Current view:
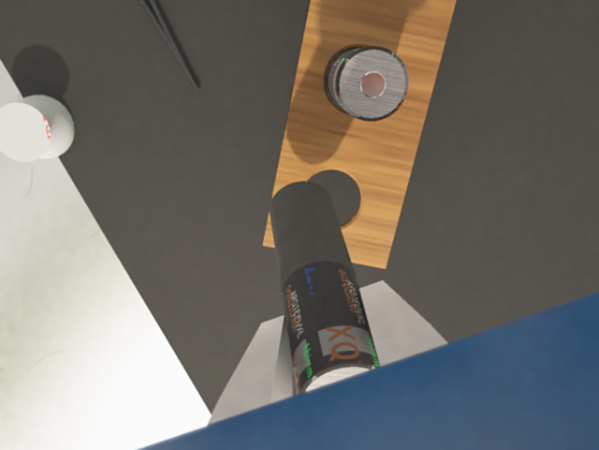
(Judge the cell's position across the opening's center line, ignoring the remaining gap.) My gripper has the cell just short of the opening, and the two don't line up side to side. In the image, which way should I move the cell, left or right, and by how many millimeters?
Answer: Right, 10.0 mm
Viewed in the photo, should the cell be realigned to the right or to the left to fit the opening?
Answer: Right
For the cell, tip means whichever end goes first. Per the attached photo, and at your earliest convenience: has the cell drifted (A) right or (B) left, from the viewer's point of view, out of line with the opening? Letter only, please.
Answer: B
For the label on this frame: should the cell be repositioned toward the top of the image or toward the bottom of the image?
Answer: Bottom
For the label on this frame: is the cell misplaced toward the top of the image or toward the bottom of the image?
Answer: Top
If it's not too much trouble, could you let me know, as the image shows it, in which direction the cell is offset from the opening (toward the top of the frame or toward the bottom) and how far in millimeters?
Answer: Toward the top of the frame, 2.4 mm
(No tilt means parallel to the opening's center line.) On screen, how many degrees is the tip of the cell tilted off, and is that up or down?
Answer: 20°, up
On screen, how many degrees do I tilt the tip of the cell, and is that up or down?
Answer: 20°, down
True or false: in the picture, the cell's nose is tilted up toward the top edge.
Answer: True
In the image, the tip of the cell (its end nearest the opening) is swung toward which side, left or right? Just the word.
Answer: left
